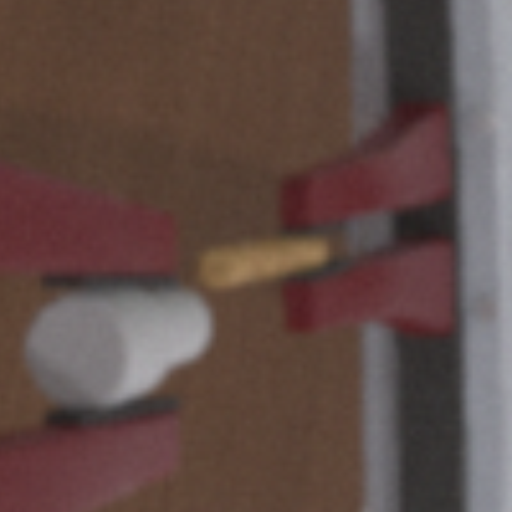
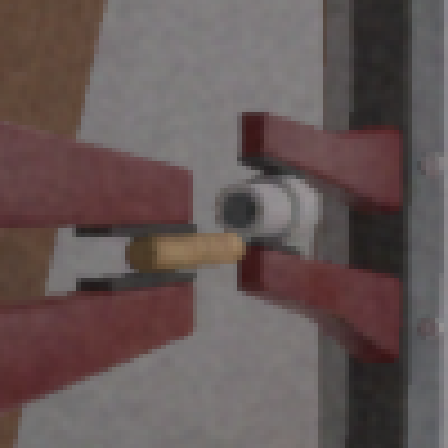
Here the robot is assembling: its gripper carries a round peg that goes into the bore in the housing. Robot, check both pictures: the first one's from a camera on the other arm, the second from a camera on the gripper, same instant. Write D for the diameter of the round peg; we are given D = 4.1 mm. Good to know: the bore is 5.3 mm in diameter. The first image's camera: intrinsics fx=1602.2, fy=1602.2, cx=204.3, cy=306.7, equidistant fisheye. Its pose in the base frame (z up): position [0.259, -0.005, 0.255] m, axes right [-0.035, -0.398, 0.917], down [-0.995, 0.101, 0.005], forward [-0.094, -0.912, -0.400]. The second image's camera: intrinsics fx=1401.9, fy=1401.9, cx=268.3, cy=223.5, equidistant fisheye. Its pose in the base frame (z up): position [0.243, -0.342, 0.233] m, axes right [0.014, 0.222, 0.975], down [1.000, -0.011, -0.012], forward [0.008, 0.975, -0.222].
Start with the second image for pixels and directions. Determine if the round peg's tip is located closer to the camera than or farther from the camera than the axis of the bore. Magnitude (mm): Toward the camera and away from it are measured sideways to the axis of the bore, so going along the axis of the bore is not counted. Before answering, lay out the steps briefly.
The second image: tip at (229, 248), bore at (239, 210)
The first image: tip at (213, 268), bore at (177, 324)
Let g be the gap along the axis, d the offset away from the second image's camera, and s the offset downward in the second image
s ≈ 5.1 mm
In the second image it looks 1.3 mm out along the axis: 0.28 g + 0.96 d - 0.04 s = 1.3
In the first image it looks 5.5 mm out along the axis: 0.39 g - 0.88 d + 0.28 s = 5.5
Solving: g = 8.4 mm, d = -0.9 mm
=> 0.9 mm closer
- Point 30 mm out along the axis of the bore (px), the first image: (270, 296)
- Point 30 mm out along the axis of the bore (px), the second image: (166, 210)
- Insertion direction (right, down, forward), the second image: [0.26, -0.01, 0.96]
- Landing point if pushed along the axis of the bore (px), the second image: (247, 246)
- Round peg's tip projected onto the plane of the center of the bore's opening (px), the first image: (184, 275)
